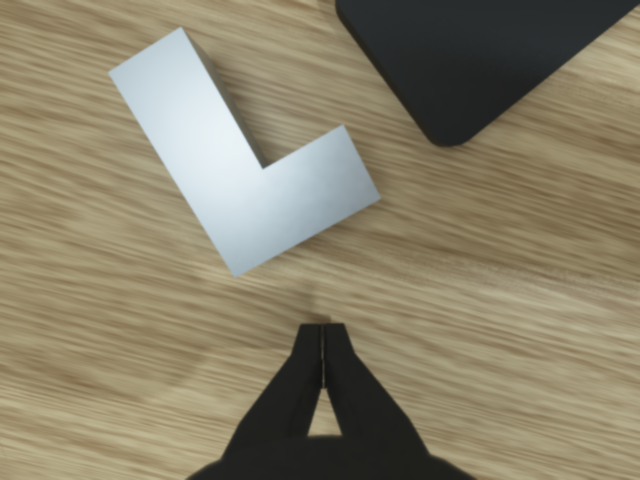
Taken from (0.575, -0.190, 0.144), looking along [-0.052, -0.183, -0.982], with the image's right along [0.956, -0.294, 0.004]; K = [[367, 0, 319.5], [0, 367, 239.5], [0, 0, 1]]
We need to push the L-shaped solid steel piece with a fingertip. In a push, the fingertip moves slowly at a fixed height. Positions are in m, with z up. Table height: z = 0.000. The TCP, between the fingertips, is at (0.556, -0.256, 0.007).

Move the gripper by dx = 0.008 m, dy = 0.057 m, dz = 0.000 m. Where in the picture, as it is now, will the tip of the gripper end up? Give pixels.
(297, 199)

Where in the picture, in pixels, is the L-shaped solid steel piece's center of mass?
(249, 167)

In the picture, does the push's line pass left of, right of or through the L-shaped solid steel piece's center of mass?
Right of it

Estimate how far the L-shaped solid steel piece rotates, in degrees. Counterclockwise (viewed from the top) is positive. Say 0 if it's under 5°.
8

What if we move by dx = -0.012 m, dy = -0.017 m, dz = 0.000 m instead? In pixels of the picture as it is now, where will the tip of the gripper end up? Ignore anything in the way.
(305, 386)

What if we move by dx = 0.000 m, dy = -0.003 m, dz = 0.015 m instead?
(325, 367)

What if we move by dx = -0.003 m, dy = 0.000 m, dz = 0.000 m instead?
(315, 343)
